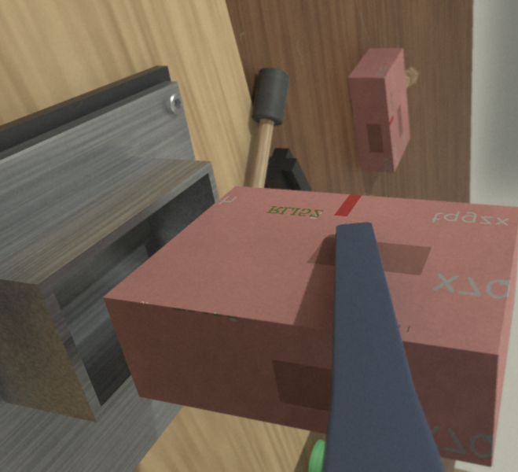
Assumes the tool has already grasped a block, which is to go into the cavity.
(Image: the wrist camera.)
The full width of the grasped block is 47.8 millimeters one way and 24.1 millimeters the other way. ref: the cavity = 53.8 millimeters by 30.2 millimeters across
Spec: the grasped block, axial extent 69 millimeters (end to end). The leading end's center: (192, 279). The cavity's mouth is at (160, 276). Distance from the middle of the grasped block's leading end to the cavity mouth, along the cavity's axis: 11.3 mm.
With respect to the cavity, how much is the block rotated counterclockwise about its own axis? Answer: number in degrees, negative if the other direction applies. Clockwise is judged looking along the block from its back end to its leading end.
0

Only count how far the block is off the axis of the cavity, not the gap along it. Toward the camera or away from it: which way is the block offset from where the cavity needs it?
Toward

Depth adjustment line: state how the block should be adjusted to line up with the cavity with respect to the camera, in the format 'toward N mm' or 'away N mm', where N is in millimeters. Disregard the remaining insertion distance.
away 4 mm

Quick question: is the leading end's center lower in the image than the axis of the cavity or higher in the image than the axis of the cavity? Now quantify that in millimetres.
0 mm

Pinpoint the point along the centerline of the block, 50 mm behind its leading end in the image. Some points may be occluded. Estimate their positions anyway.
(410, 307)

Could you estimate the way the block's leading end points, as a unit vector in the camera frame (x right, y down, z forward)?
[-0.96, -0.09, 0.27]

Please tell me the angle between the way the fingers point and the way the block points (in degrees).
69 degrees

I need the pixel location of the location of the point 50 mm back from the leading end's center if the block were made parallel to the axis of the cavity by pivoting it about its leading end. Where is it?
(410, 307)

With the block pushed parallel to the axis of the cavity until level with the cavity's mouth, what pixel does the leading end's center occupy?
(148, 274)
